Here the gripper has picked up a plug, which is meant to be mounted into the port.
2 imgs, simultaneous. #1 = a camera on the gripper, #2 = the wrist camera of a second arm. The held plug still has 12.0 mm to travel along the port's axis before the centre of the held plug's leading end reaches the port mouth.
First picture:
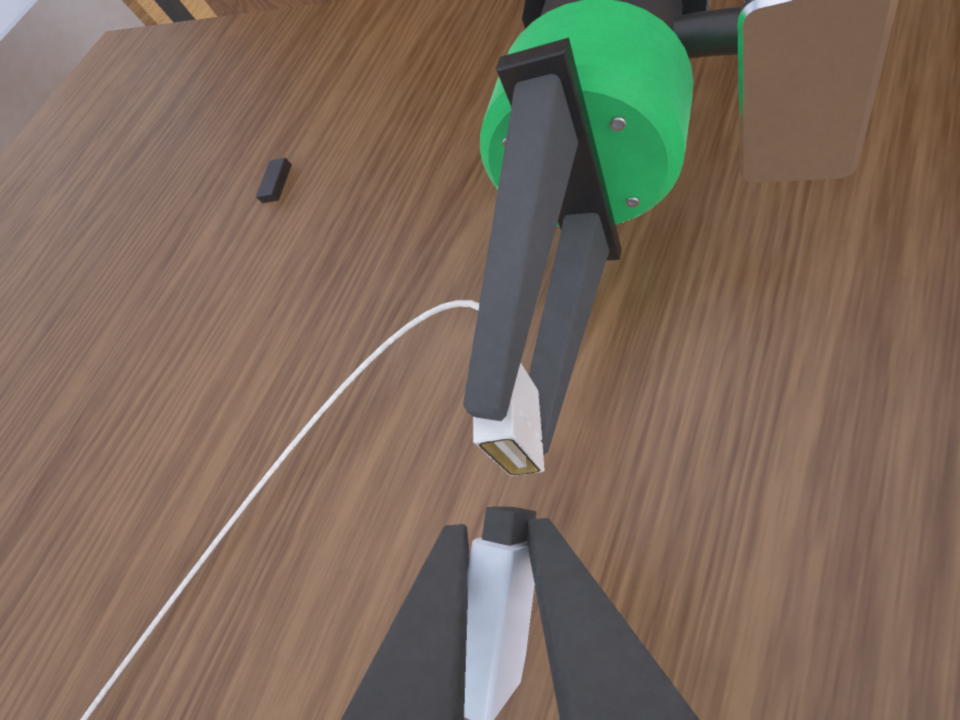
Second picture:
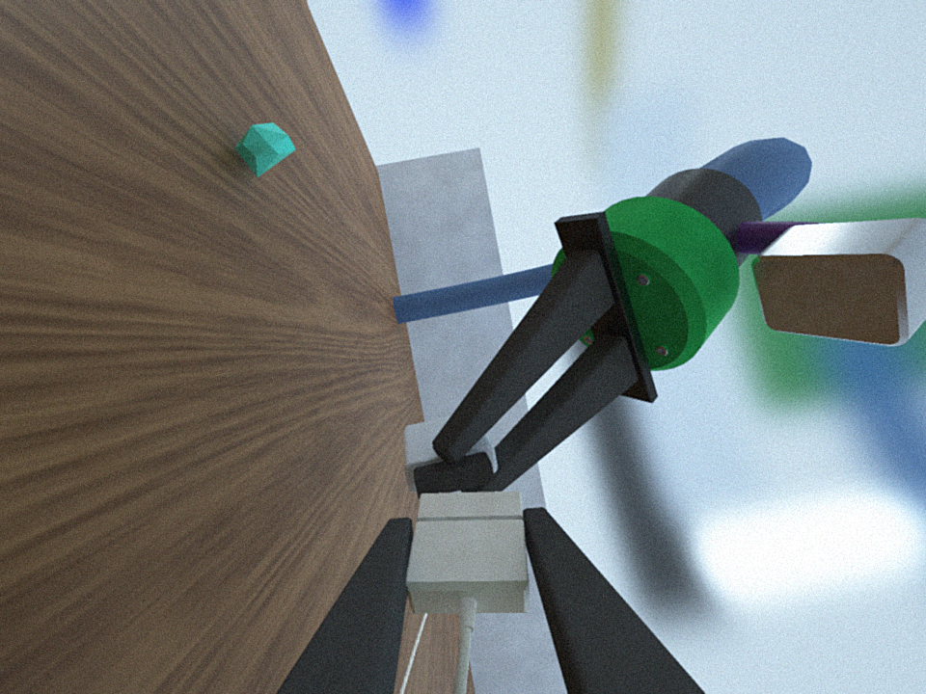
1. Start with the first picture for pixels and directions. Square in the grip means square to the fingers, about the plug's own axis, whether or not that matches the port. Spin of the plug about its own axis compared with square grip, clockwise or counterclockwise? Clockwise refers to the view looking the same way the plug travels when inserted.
counterclockwise
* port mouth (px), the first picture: x=511, y=458
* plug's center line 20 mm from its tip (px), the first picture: x=502, y=589
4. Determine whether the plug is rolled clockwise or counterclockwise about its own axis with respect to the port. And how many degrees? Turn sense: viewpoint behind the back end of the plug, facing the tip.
4.2 degrees clockwise
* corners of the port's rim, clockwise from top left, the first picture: x=479, y=444, x=510, y=439, x=539, y=471, x=512, y=474
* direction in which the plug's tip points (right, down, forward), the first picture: [0.16, -0.95, 0.25]
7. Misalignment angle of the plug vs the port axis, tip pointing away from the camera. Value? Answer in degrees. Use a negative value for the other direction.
-17.7
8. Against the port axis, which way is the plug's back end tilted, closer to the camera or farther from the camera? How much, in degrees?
17.7 degrees farther
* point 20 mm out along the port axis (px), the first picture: x=514, y=535
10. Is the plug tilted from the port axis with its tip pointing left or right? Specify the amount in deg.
10.6 degrees right
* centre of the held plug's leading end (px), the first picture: x=513, y=509
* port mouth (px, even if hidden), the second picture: x=471, y=505
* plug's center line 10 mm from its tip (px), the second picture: x=451, y=466
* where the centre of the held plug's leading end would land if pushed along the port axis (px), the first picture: x=511, y=466
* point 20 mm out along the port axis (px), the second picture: x=473, y=457
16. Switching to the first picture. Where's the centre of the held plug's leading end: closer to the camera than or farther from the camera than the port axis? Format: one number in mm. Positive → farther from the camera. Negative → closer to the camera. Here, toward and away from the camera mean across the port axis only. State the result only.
+6.0
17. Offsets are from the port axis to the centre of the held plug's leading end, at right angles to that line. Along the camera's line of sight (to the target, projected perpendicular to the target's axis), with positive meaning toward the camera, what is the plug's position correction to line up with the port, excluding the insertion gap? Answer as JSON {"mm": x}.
{"mm": 6.0}
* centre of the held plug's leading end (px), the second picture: x=455, y=480
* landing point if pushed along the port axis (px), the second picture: x=452, y=510
